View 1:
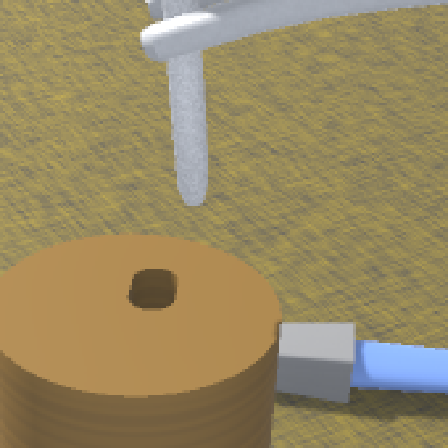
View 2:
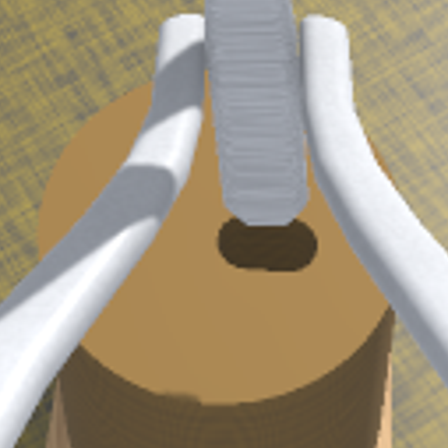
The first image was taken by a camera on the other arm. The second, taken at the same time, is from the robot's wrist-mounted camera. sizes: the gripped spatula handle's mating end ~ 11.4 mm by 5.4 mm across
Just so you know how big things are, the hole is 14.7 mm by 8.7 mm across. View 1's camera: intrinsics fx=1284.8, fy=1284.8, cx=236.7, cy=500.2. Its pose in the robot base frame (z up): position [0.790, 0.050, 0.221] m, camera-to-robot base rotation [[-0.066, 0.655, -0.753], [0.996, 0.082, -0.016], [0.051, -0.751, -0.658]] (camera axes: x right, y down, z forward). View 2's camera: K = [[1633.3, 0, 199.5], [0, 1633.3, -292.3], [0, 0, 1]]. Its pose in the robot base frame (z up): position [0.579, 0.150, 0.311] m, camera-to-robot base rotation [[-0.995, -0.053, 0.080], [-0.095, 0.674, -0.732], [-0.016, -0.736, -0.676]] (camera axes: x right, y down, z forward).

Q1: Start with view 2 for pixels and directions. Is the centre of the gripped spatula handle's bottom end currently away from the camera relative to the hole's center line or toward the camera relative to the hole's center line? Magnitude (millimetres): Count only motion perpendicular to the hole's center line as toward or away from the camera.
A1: 7.1 mm toward
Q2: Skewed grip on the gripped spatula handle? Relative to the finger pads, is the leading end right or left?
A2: right
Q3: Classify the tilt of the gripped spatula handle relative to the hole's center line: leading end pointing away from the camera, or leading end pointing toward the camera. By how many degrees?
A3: 5° toward
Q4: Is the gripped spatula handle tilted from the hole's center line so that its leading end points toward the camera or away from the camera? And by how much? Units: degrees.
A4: 5° toward
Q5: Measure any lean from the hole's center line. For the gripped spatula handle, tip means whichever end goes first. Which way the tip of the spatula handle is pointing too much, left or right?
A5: It points too much to the right.
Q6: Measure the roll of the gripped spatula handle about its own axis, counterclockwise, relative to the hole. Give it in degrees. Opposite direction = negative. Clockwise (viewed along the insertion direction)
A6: 4
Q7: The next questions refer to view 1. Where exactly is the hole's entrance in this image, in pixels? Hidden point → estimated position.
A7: (153, 288)
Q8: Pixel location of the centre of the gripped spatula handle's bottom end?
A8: (194, 195)
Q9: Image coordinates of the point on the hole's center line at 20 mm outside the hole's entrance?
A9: (154, 191)
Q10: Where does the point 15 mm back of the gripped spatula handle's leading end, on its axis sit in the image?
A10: (188, 117)
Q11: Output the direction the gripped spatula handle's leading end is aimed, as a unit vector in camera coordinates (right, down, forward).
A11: [0.04, 0.70, 0.71]
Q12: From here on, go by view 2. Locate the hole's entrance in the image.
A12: (267, 243)
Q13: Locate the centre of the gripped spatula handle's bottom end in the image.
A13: (267, 215)
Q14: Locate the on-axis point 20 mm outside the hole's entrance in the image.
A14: (268, 168)
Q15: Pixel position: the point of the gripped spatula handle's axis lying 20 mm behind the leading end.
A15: (258, 120)
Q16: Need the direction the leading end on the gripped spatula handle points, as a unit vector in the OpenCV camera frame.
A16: [0.08, 0.79, 0.60]
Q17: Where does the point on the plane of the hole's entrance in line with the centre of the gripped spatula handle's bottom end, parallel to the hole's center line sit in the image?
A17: (265, 288)
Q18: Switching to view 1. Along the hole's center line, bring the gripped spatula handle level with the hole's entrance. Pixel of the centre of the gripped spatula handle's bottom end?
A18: (191, 291)
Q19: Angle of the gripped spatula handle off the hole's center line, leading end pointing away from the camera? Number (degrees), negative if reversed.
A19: 4
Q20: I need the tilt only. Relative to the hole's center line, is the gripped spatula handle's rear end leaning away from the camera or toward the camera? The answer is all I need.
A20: toward
